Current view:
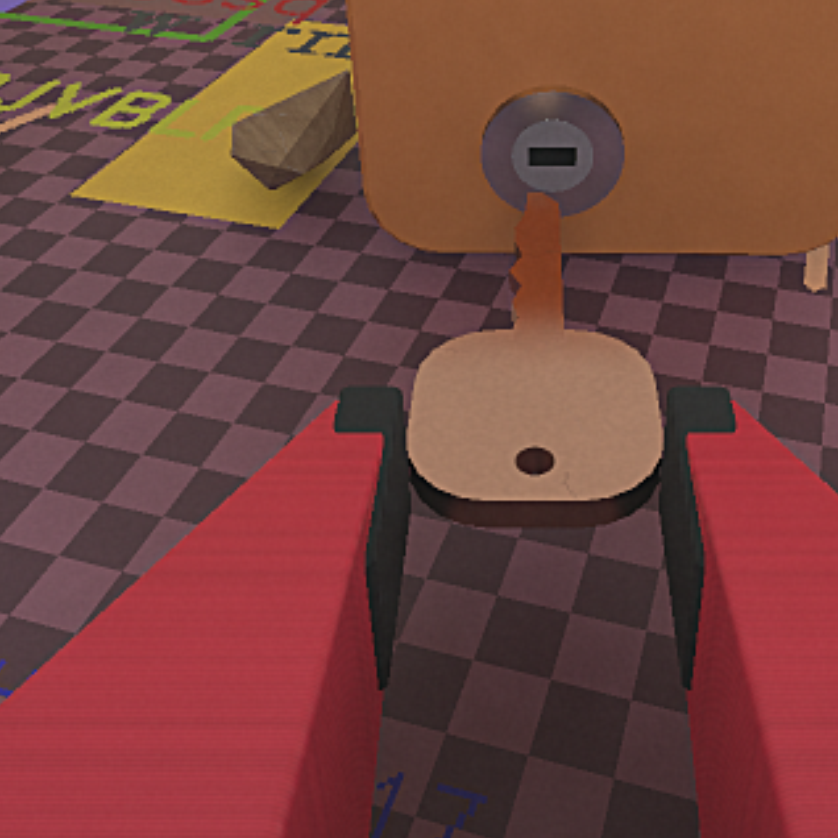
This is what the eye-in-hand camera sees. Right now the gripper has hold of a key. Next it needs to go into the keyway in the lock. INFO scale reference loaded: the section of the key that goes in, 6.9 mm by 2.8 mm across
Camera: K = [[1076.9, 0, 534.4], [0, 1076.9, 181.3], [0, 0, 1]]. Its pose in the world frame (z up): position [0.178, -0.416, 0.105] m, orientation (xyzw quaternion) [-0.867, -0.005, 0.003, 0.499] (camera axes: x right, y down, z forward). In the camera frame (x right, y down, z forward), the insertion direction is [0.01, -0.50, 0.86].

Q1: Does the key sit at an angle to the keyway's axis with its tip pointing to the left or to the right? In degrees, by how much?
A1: 0.7° left
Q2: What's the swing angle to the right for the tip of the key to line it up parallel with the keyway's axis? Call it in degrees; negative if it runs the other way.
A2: 0.7
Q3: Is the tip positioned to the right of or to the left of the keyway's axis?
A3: left
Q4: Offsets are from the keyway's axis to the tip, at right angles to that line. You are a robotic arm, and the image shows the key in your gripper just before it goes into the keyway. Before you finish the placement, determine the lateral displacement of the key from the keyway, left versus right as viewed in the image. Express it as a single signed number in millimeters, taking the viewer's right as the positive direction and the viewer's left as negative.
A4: -2.6 mm
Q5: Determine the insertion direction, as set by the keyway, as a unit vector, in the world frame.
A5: [0.00, 1.00, 0.00]
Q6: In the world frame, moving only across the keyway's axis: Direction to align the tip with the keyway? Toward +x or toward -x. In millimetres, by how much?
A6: 2.6 mm +x
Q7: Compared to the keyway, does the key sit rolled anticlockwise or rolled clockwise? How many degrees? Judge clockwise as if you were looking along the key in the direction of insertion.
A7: 0.0°
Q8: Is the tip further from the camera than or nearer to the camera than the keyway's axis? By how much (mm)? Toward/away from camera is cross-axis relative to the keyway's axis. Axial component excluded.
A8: 0.6 mm nearer
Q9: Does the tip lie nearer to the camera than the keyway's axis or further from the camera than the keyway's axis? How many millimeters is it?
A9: 0.6 mm nearer
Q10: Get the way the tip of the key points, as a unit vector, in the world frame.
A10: [-0.01, 1.00, 0.00]
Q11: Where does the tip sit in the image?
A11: (534, 200)
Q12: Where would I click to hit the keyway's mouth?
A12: (552, 156)
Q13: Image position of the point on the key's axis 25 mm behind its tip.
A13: (534, 303)
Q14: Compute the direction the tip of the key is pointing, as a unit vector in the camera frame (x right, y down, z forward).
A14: [0.00, -0.50, 0.86]
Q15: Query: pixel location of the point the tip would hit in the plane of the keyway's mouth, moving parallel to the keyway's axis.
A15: (536, 152)
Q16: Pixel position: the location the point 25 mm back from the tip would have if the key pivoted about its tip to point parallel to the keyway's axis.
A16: (532, 303)
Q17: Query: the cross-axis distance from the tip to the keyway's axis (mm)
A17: 2.7
